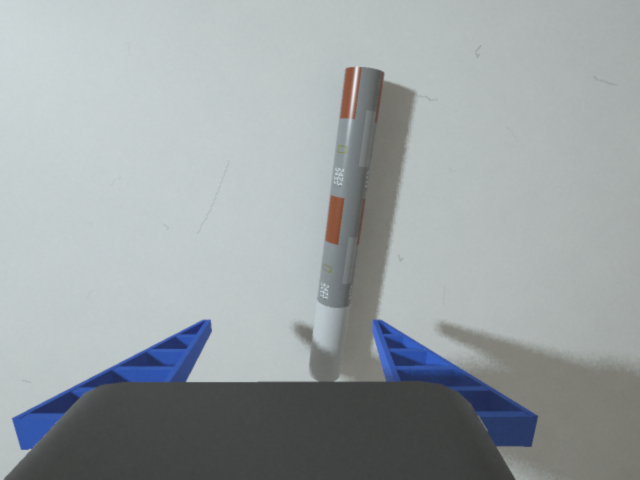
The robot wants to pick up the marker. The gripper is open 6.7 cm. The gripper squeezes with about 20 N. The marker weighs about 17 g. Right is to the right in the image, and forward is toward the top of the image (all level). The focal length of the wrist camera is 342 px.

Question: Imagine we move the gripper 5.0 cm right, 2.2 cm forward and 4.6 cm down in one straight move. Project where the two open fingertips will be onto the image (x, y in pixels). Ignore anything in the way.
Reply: (329, 243) and (454, 243)

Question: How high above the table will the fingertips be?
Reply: -1.7 cm

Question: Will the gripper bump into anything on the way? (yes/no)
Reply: yes

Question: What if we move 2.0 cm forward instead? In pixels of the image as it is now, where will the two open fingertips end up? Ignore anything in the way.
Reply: (207, 281) and (374, 281)

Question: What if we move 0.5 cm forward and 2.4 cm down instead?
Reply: (225, 289) and (364, 289)

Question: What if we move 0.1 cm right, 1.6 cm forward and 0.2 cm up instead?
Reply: (209, 293) and (377, 292)
